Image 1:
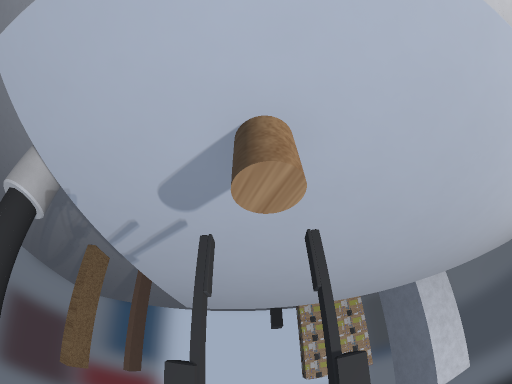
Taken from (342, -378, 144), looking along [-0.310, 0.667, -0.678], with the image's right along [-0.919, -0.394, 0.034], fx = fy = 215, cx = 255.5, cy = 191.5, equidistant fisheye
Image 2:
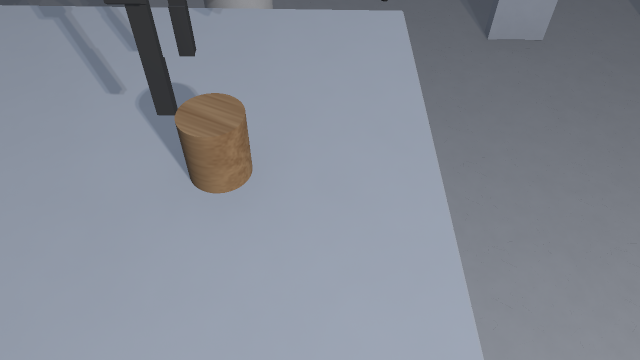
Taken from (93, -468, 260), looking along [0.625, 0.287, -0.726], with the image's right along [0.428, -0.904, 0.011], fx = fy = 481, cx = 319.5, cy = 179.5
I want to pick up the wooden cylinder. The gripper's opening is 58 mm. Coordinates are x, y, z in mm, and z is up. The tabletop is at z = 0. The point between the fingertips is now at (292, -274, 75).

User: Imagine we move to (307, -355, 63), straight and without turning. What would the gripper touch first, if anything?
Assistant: Nothing
